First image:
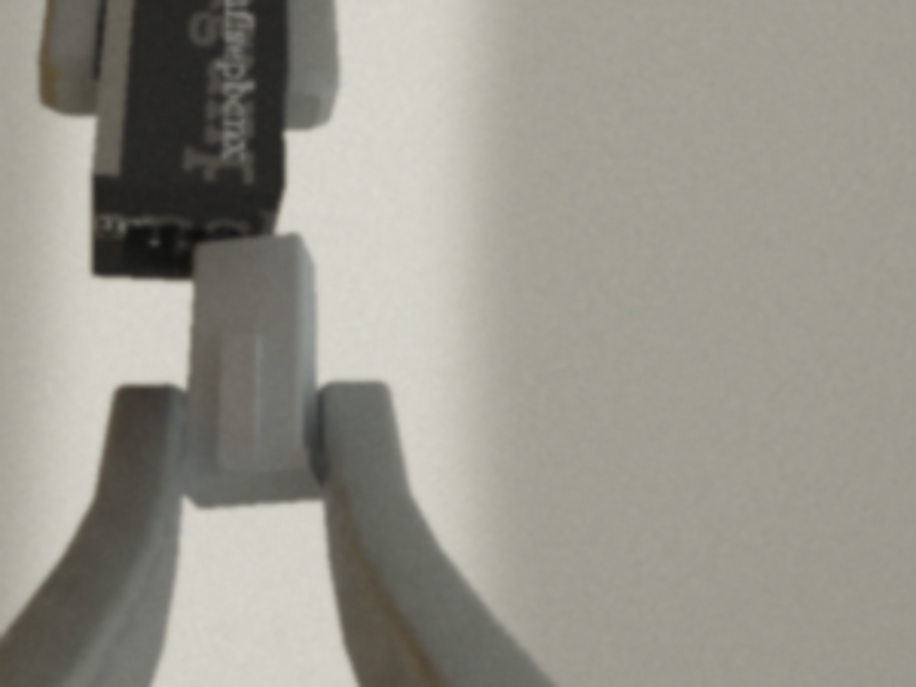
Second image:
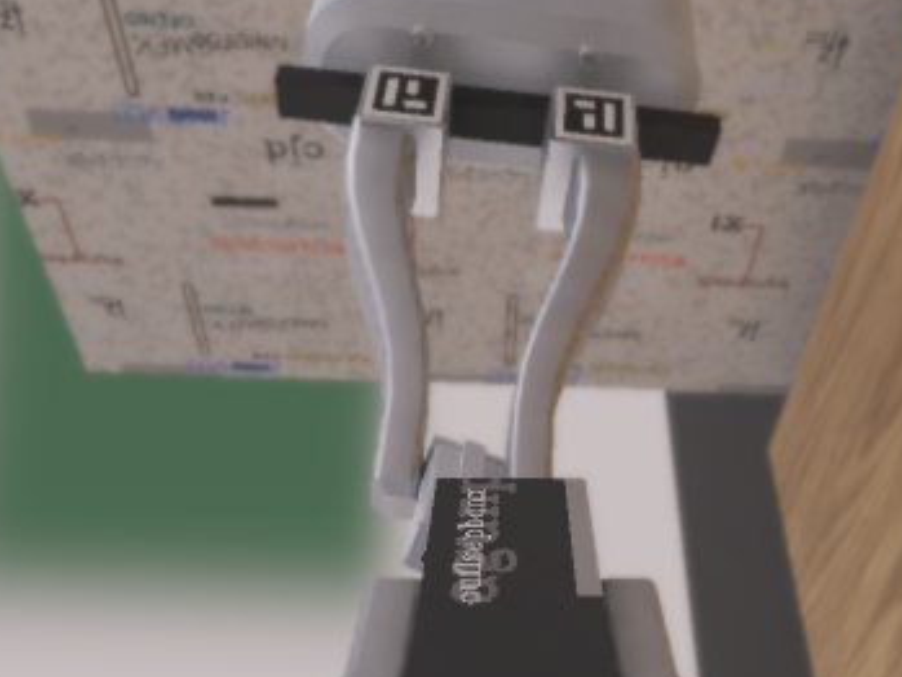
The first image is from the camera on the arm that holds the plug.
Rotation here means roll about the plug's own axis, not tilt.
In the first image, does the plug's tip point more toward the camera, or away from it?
away

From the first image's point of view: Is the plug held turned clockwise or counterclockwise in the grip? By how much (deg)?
counterclockwise, 14.5°

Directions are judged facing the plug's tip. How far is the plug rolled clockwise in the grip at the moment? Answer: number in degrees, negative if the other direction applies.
14.5
